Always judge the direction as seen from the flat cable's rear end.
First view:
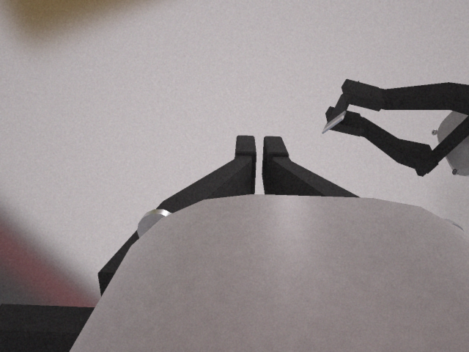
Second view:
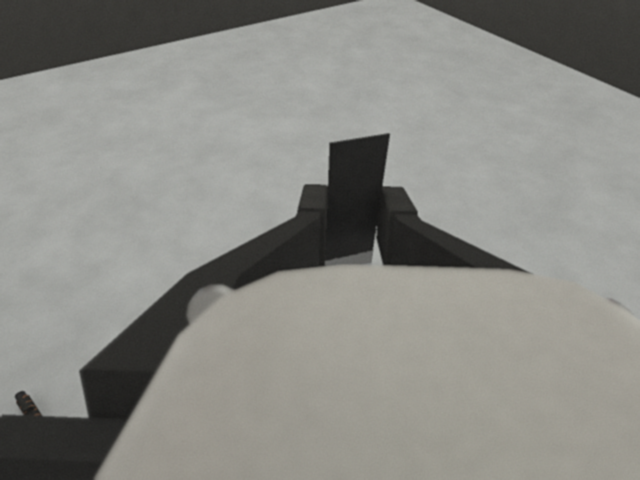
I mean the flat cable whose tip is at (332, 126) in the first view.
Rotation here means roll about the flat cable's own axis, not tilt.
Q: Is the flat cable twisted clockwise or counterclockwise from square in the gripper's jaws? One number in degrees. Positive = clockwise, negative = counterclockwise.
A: -19

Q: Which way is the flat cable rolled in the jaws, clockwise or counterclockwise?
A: Counterclockwise

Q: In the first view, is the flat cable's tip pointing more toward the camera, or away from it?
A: Toward
